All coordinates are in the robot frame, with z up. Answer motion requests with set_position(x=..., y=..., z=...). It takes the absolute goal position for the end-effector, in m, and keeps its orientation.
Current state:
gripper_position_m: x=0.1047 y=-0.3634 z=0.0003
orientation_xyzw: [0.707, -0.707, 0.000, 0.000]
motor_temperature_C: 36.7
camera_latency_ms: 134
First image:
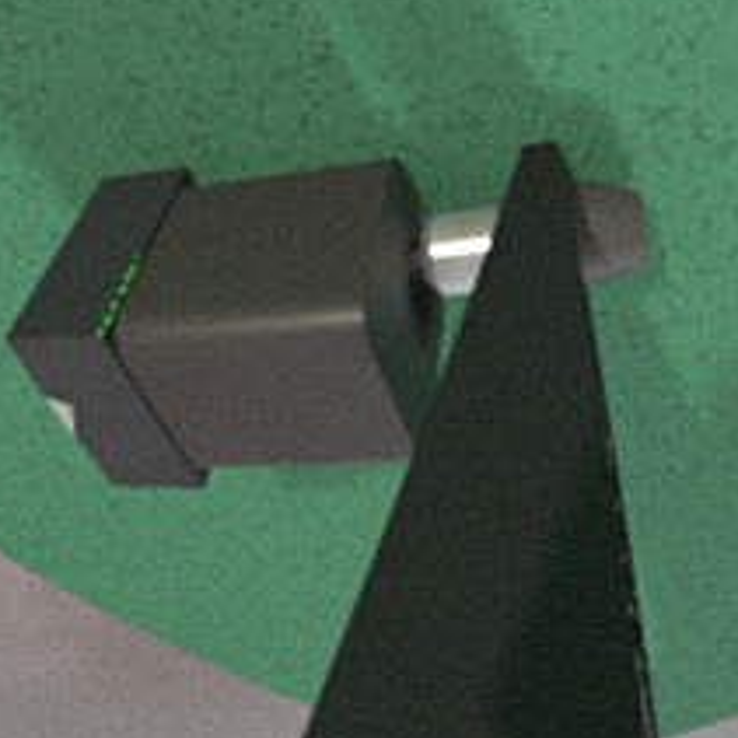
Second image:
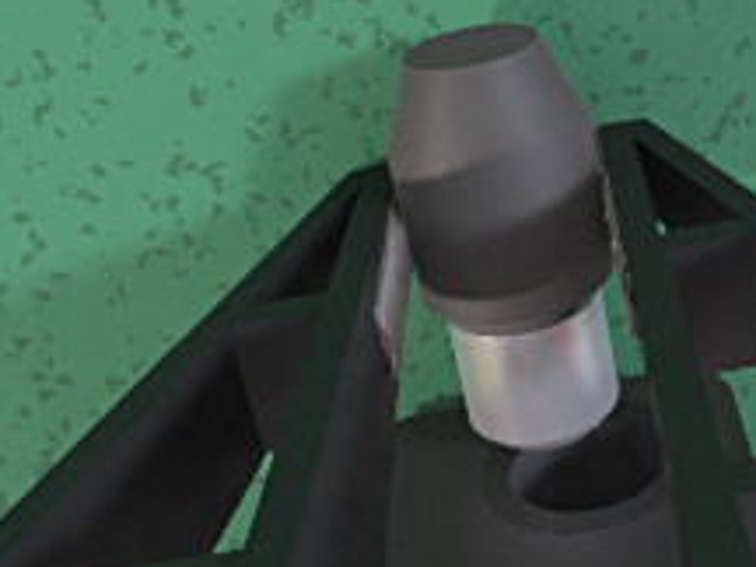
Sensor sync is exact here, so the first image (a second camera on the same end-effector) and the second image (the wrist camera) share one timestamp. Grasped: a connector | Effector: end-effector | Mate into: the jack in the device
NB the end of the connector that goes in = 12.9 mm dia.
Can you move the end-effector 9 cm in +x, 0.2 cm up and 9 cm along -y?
set_position(x=0.1947, y=-0.4534, z=0.0023)
